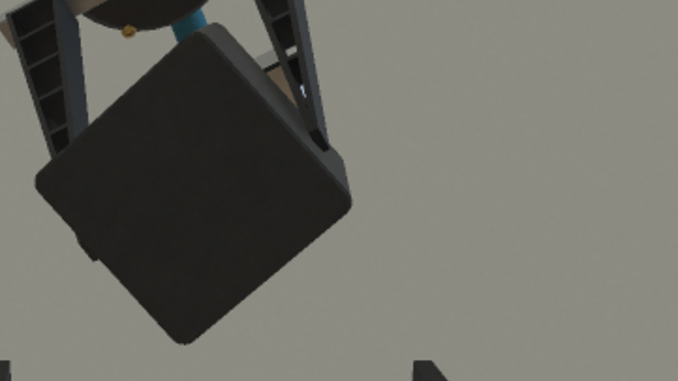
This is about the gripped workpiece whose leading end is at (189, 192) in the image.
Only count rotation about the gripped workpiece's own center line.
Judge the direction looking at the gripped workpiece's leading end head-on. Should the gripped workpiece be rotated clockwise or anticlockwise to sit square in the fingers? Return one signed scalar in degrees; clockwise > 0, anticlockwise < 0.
15
